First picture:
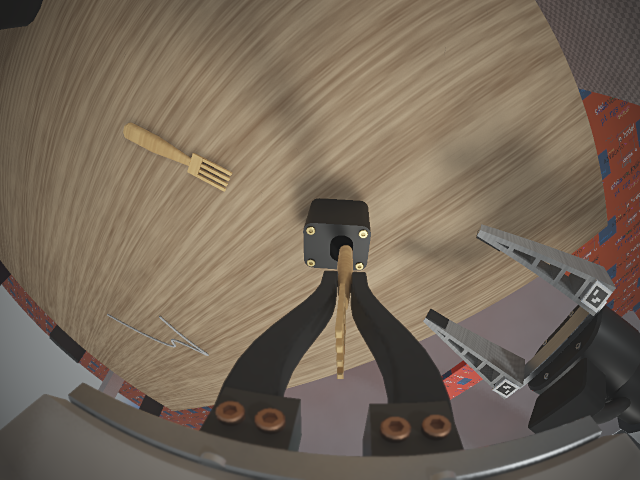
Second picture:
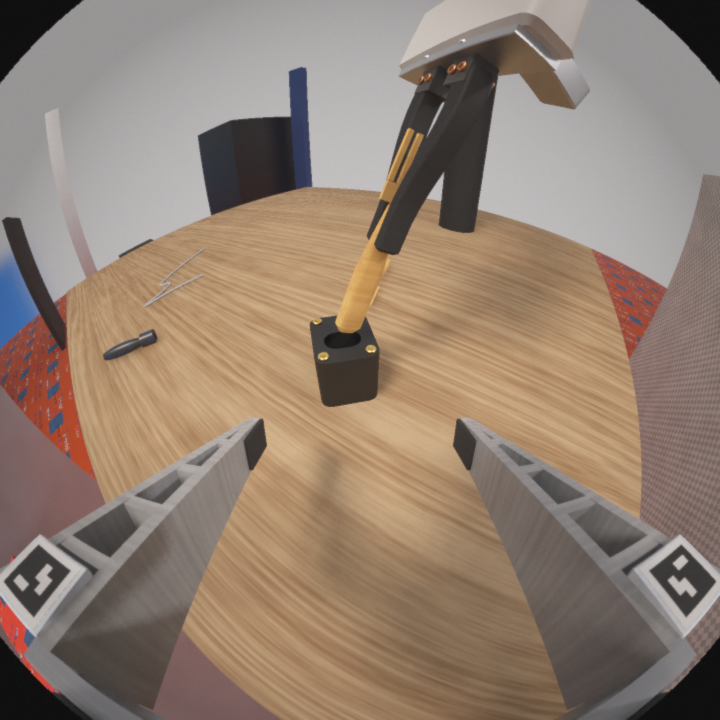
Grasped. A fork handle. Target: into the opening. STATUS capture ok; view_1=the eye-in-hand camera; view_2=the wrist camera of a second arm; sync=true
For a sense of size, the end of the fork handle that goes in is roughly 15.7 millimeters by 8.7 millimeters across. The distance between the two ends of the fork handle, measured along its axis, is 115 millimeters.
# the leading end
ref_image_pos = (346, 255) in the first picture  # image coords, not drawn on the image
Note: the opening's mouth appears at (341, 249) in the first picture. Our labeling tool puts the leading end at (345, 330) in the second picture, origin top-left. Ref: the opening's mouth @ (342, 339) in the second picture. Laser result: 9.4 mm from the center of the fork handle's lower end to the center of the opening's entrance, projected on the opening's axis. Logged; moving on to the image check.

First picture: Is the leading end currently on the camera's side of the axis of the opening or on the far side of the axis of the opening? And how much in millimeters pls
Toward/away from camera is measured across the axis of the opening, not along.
camera's side, 2 mm
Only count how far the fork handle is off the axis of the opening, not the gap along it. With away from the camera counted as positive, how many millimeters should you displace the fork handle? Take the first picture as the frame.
2 mm
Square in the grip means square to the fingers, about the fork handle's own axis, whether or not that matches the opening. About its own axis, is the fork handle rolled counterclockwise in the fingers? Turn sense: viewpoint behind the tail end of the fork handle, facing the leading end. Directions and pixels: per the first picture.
yes
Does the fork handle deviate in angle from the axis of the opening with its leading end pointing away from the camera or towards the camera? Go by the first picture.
away
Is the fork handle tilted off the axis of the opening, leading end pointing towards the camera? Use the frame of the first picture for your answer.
no
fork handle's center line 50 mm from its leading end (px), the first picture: (344, 281)
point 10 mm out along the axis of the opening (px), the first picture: (340, 257)
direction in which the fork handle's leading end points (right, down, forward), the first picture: [0.11, -0.20, 0.97]
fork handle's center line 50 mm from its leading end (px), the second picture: (376, 252)
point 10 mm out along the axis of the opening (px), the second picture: (341, 326)
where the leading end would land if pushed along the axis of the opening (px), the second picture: (346, 342)
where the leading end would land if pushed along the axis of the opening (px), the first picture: (346, 247)
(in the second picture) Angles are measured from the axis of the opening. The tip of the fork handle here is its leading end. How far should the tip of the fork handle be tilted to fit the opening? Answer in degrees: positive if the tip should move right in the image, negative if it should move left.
+21°
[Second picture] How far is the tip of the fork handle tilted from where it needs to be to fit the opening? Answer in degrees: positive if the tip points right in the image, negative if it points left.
-21°
